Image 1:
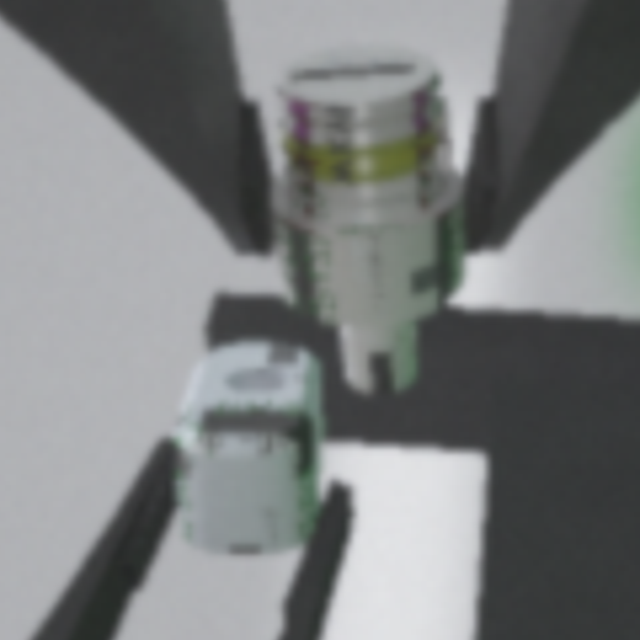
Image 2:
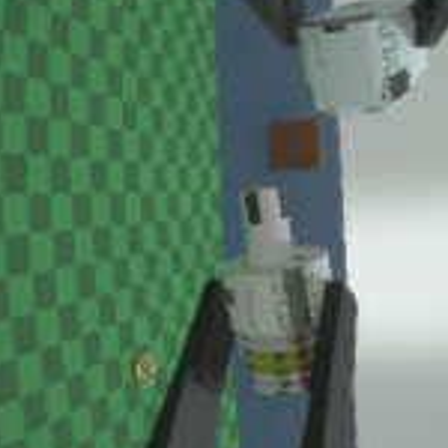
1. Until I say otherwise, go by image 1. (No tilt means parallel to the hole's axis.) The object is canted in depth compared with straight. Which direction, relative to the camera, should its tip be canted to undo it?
Toward the camera
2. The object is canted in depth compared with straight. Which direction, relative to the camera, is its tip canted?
Away from the camera
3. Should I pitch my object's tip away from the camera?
No.
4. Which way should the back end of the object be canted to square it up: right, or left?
It should be canted right.
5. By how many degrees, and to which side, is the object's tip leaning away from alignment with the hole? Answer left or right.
4.4 degrees, right
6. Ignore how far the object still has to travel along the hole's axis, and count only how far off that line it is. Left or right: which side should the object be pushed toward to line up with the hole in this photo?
left
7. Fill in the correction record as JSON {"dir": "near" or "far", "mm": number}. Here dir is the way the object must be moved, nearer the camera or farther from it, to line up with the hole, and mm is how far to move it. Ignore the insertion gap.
{"dir": "far", "mm": 28}
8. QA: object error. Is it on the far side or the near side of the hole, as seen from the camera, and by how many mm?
Near side, 28 mm
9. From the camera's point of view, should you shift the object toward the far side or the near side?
The far side
